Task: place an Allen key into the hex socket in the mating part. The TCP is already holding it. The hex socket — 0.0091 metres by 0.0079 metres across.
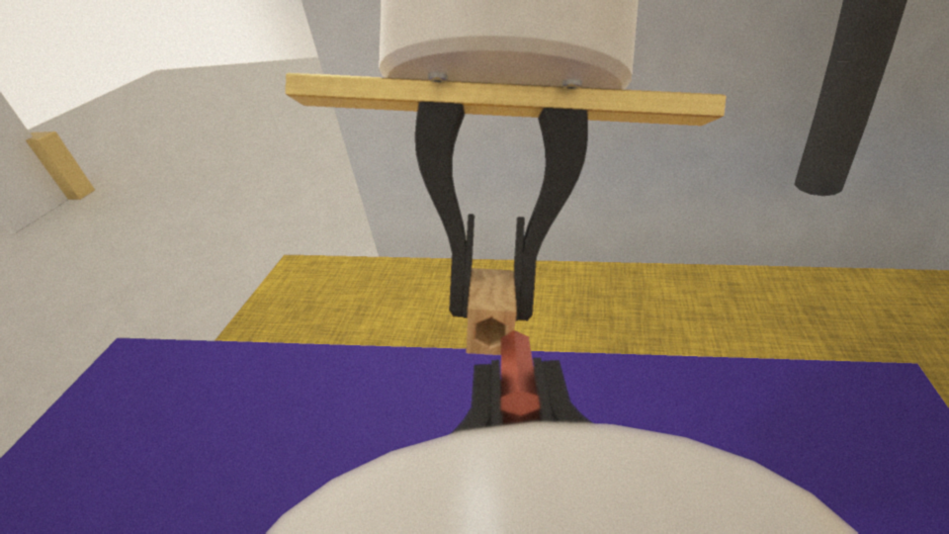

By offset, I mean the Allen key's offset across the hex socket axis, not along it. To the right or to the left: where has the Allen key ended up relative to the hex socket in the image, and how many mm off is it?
To the right, 6.3 mm
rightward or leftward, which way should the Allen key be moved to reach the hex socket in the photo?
leftward
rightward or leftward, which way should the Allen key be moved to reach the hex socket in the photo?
leftward
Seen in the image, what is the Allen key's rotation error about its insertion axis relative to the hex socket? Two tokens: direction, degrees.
anticlockwise 7
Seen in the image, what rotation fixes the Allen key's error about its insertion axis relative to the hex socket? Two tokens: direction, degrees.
clockwise 7
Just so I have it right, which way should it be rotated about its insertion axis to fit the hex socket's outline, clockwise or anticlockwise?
Clockwise
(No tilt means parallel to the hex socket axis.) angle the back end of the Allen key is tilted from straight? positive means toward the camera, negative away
+7°
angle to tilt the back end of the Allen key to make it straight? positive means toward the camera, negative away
-7°
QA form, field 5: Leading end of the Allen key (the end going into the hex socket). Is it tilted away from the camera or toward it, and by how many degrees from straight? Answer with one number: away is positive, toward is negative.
7°
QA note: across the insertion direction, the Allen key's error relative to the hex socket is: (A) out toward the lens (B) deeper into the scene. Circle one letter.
B
